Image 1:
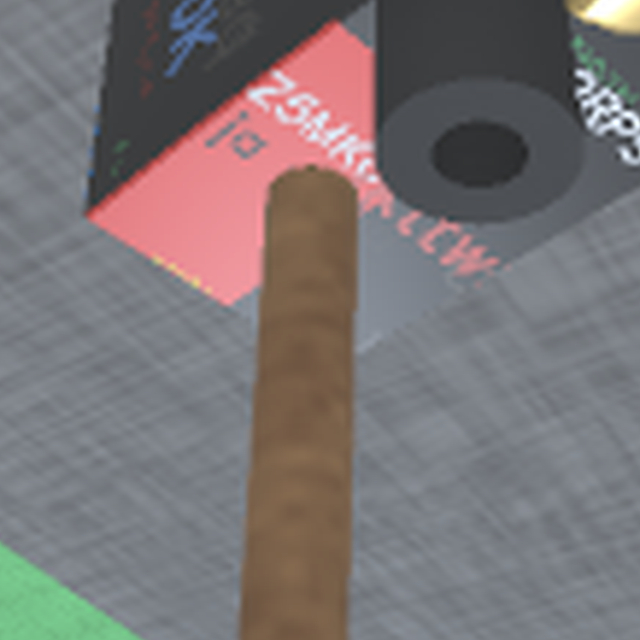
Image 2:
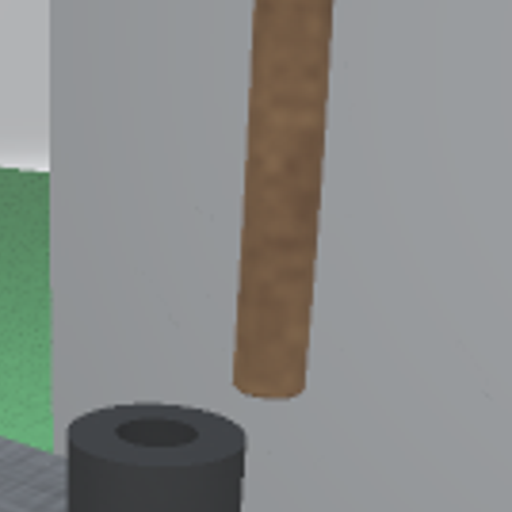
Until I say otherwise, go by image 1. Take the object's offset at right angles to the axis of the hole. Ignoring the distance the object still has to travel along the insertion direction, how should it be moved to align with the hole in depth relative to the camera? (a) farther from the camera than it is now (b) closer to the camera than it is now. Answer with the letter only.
b
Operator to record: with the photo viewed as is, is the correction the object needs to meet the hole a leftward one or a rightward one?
Rightward
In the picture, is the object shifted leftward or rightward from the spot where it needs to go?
It's shifted leftward.
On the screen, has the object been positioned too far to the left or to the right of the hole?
It has been positioned too far to the left.
